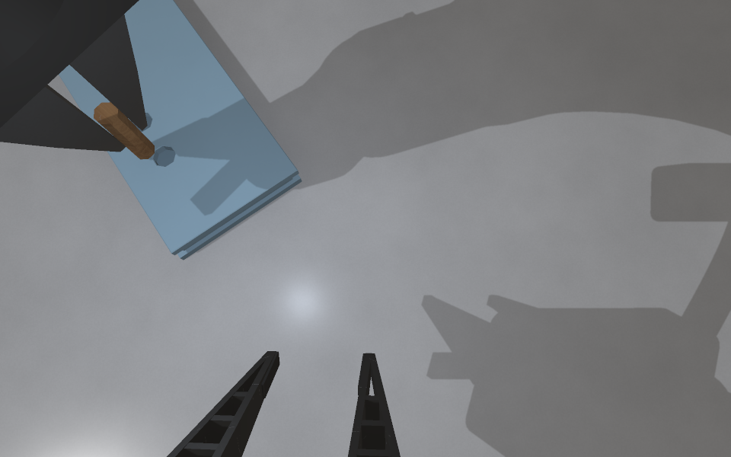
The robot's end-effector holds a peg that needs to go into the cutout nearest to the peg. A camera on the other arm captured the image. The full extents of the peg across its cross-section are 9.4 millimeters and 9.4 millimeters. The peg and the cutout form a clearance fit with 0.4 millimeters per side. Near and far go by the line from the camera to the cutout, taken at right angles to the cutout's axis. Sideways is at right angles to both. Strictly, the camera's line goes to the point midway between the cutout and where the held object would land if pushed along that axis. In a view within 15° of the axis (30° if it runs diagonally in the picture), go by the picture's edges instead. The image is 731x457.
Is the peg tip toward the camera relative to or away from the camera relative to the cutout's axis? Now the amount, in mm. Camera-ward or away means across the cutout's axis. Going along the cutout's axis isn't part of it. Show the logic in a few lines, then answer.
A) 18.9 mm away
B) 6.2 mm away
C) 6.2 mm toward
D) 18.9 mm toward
Leading end at (144, 150), cutout at (164, 155)
Gap along the axis ≈ 4.8 mm
Pushed straight in, it lands at (148, 154)
Its miss has a component of 11.5 px away from the camera
Scale that way ≈ 1.86 px/mm
Offset = 11.5 / 1.86 = 6.2 mm
Final answer: B
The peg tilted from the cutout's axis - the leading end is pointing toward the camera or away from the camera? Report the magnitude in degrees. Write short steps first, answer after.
Leading end at (144, 150)
30 mm back along its center line: (116, 123)
If it were straight, that would be at (113, 120)
The difference has a component of 3.6 px toward the camera
At about 2.11 px/mm, that's 3.6 / 2.11 = 1.7 mm
Its back end leans asin(1.7 / 30) = 3° that way, so its leading end points away from the camera
Final answer: 3° away
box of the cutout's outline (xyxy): [153, 145, 174, 165]
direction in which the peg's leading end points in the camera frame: [-0.04, 0.22, 0.97]
